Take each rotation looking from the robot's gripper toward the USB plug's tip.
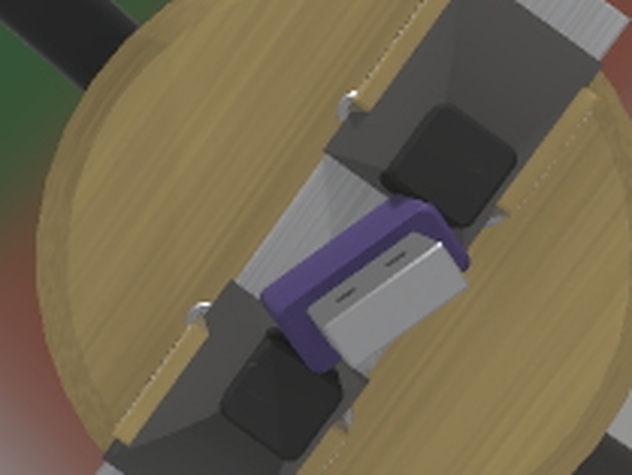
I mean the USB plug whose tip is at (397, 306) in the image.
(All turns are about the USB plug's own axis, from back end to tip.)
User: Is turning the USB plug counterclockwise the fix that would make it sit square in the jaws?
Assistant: no

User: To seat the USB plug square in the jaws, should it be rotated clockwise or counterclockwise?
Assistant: clockwise
